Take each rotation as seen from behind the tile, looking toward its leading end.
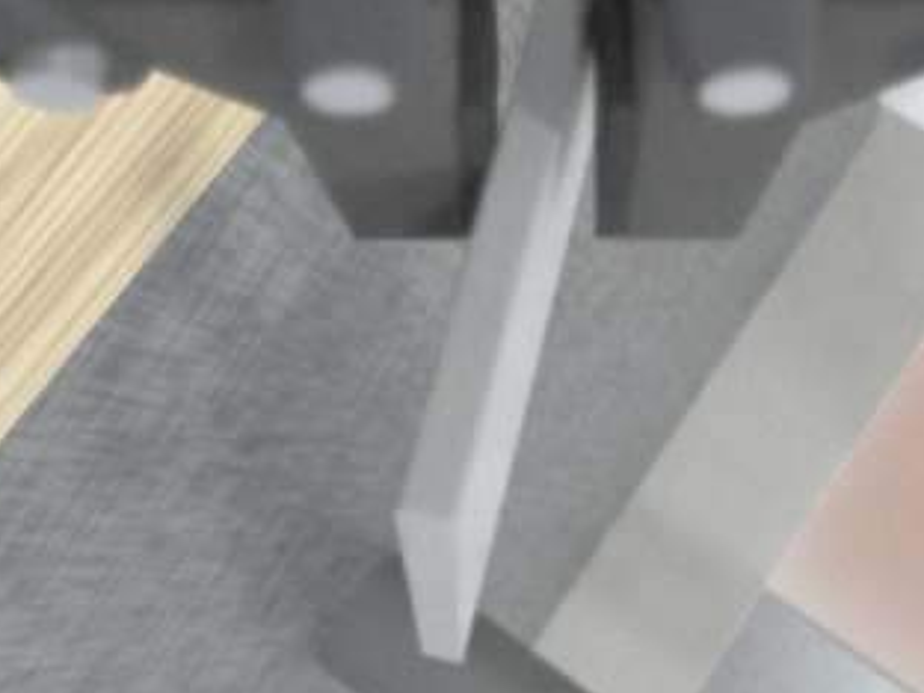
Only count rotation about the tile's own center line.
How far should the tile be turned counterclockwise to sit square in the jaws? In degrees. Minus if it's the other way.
13

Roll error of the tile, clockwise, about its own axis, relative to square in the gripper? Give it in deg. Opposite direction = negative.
13
